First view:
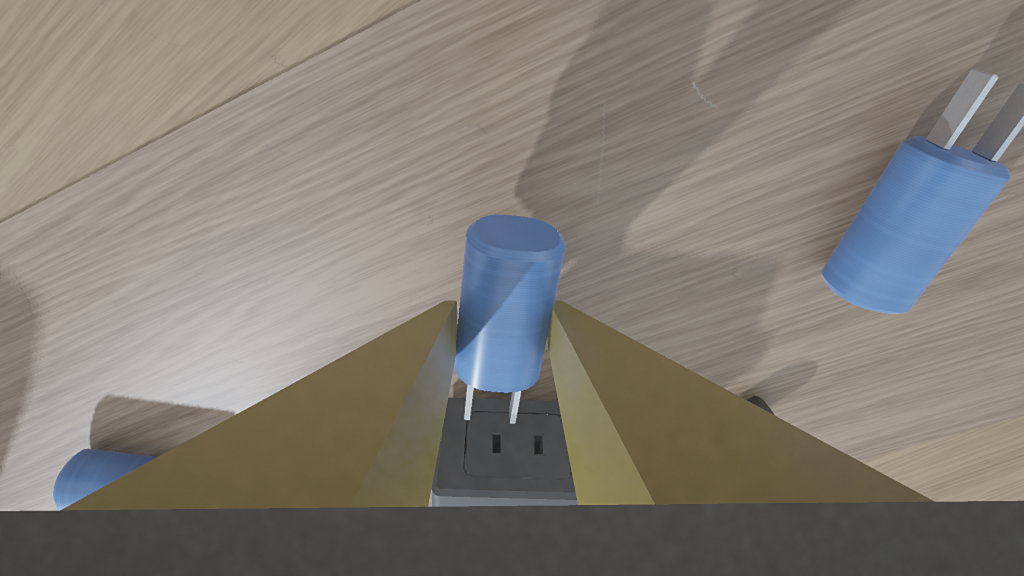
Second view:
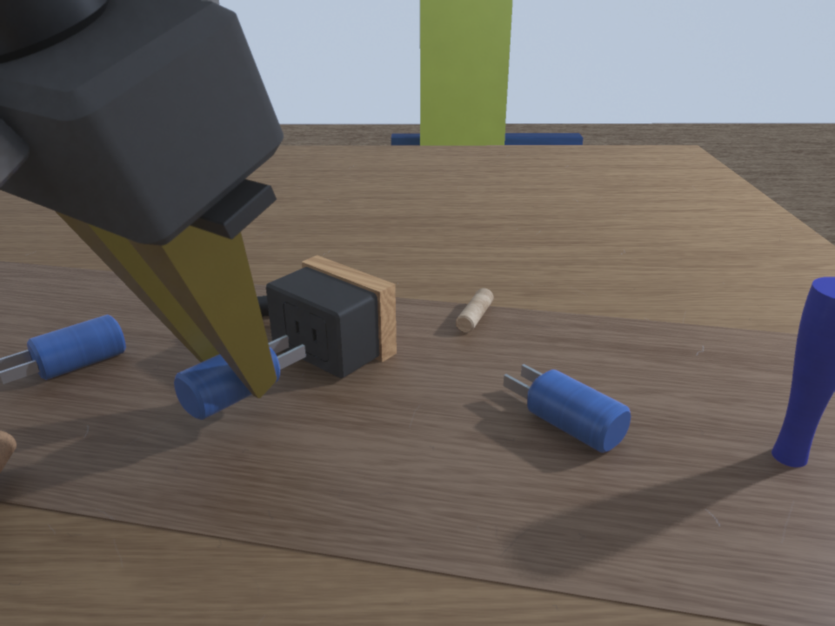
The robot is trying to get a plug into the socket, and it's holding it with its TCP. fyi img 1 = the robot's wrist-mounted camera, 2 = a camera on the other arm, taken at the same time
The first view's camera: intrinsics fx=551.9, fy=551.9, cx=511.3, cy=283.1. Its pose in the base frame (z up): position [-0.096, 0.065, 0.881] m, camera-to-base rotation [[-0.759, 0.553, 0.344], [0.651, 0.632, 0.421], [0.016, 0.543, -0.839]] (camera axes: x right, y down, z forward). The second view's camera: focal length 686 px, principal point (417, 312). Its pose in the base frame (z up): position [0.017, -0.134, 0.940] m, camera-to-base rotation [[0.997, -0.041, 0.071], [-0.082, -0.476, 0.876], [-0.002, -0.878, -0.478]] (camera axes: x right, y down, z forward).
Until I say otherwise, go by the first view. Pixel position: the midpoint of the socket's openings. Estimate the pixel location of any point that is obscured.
(517, 443)

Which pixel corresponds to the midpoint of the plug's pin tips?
(489, 414)

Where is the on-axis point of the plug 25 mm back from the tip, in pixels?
(500, 345)

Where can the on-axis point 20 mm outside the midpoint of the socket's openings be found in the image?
(522, 394)

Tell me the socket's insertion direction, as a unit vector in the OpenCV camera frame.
[-0.06, 0.84, 0.54]

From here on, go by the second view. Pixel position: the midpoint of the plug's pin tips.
(296, 345)

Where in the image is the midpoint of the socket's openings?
(305, 331)

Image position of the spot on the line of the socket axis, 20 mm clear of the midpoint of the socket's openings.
(274, 348)

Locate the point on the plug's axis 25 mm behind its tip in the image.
(252, 366)

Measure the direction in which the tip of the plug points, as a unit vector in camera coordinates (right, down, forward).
[0.68, -0.35, 0.64]

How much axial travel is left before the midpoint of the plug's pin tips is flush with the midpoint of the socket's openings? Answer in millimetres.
14 mm

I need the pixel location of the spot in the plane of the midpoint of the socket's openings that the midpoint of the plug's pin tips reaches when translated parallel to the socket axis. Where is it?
(317, 334)

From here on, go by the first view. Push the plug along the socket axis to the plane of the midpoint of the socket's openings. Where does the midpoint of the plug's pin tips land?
(487, 447)

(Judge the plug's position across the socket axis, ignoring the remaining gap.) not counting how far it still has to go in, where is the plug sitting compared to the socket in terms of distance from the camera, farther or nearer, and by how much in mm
nearer, 2 mm

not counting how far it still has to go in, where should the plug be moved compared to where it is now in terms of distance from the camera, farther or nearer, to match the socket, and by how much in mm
farther, 2 mm

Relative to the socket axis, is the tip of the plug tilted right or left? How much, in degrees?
3.6 degrees left

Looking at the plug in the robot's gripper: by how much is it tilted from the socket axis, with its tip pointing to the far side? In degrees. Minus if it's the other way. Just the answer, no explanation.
-0.4

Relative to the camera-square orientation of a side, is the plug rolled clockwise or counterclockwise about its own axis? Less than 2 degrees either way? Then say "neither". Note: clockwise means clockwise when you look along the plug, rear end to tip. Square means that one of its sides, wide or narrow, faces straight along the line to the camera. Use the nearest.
counterclockwise

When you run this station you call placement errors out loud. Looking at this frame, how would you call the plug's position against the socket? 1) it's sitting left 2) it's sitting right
1

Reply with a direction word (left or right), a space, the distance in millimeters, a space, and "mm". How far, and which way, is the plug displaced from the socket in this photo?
left 9 mm

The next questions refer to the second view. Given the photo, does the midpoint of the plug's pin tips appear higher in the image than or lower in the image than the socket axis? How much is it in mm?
4 mm lower

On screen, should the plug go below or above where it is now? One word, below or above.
above

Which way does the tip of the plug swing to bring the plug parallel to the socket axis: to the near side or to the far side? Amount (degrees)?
3.0 degrees to the far side

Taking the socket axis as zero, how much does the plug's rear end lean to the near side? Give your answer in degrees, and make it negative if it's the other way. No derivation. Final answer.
-3.0
